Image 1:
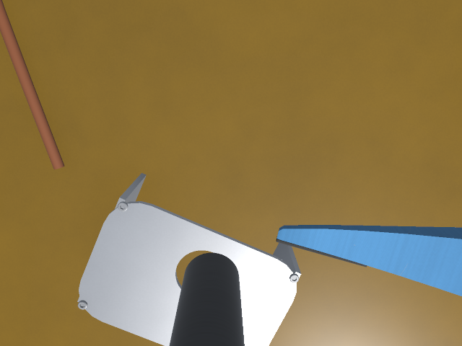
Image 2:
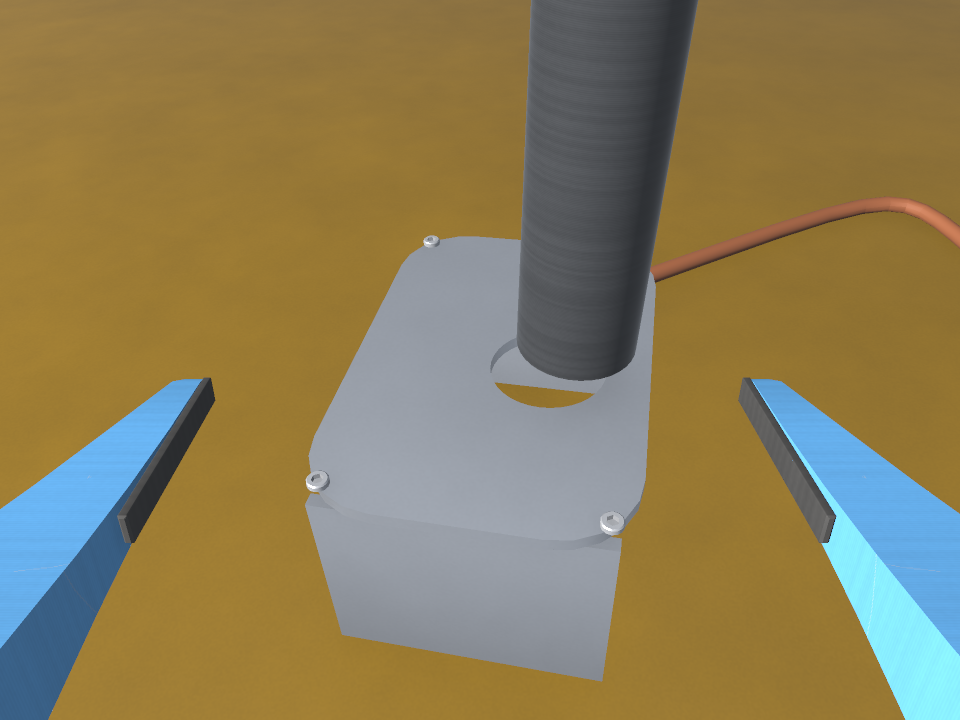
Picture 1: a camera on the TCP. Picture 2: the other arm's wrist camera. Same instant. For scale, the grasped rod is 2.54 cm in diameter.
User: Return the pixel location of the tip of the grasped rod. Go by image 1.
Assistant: (211, 278)
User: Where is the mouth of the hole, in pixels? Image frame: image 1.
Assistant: (202, 275)
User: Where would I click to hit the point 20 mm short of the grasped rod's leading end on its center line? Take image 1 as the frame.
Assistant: (210, 301)
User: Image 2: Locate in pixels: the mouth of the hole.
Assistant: (548, 367)
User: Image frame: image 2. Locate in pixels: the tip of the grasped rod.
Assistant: (576, 340)
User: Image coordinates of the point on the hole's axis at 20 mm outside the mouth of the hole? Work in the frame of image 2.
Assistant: (550, 295)
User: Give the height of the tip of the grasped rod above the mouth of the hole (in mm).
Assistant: 11.0 mm
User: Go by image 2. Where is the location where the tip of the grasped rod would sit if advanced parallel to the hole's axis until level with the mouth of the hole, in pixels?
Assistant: (573, 379)
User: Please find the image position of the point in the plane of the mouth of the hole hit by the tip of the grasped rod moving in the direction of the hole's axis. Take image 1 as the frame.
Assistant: (212, 266)
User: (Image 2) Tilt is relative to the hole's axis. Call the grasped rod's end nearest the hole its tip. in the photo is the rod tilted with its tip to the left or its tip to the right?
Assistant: left
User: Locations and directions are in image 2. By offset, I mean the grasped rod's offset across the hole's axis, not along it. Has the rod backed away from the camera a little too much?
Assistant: No
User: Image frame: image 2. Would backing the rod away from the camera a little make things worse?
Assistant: No
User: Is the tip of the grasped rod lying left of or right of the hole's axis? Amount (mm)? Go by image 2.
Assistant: Right, 5.8 mm
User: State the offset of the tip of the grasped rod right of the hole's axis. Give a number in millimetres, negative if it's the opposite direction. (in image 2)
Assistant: +5.8
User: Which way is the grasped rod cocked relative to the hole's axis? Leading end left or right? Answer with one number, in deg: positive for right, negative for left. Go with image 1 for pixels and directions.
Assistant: -0.9
